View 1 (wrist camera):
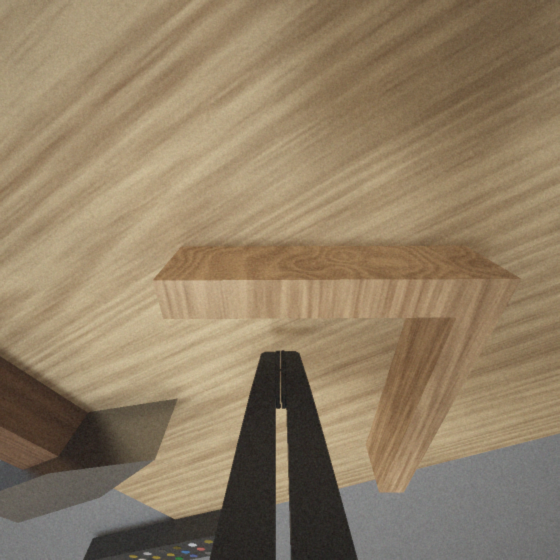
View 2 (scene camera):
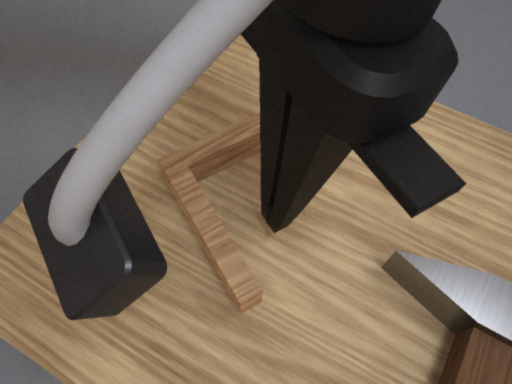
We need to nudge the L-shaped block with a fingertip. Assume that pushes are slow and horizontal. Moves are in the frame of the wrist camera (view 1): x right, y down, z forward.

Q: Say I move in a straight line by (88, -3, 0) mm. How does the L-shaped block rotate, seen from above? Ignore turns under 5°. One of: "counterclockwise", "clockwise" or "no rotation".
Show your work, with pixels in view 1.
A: The push goes from (280, 357) to (486, 351).
In view 1, it goes mostly right.
The center of mass is at (378, 356).
The push's line passes through the center of mass.
Pushing right, through the center of mass, slides it with almost no turn.
Answer: no rotation

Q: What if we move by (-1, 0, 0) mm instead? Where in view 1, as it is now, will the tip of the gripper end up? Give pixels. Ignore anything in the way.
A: (279, 357)
